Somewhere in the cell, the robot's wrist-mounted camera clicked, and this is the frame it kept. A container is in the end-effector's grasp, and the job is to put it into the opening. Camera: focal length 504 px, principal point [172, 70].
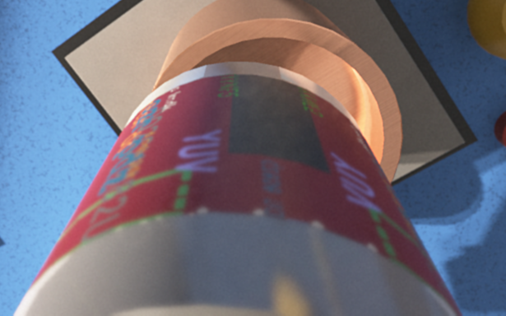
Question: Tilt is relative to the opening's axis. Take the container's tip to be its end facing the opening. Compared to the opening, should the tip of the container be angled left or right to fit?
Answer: Left.
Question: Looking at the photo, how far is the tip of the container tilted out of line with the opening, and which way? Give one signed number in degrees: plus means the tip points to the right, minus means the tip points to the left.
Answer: 2°
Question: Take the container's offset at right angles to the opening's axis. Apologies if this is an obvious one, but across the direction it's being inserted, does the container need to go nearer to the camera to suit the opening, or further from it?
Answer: further
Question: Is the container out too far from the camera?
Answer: No
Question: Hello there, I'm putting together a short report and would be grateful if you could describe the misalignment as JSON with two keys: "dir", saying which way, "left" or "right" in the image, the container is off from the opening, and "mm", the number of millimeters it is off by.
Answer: {"dir": "left", "mm": 8.8}
